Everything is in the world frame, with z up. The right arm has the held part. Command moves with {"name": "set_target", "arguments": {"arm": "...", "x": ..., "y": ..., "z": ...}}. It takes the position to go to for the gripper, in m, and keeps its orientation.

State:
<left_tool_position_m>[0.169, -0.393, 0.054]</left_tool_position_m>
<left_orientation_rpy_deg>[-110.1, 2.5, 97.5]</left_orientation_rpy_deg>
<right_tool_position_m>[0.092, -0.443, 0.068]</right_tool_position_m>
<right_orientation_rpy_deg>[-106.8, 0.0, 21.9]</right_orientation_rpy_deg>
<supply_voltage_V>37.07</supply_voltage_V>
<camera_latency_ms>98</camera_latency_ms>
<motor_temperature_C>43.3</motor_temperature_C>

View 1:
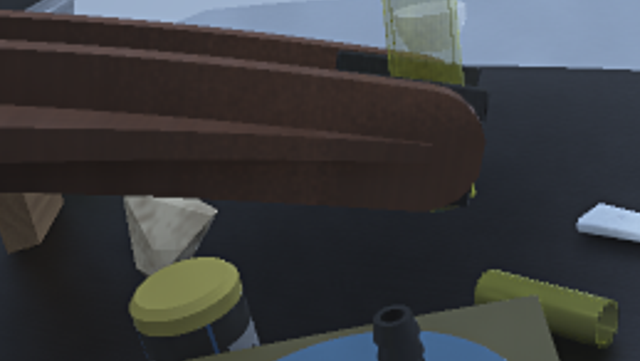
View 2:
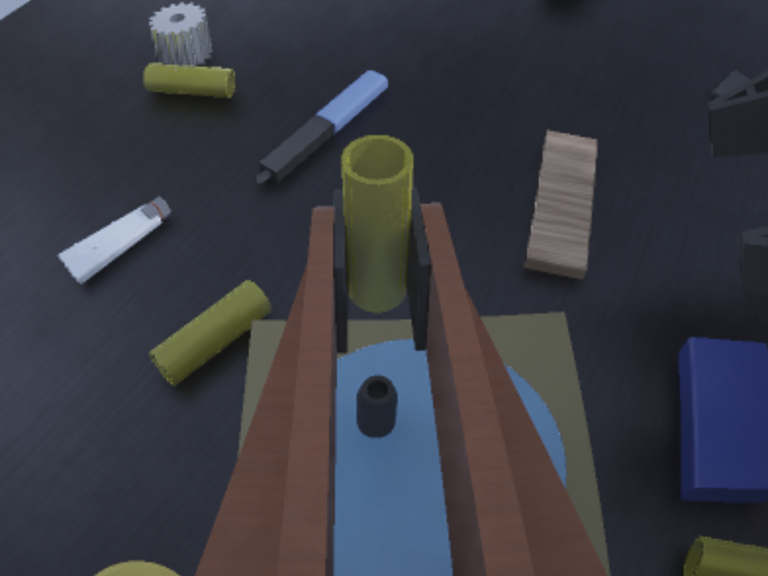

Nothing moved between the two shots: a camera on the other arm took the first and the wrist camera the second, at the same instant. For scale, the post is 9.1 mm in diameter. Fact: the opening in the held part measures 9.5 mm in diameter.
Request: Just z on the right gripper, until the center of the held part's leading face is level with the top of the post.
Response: {"name": "set_target", "arguments": {"arm": "right", "x": 0.092, "y": -0.443, "z": 0.047}}
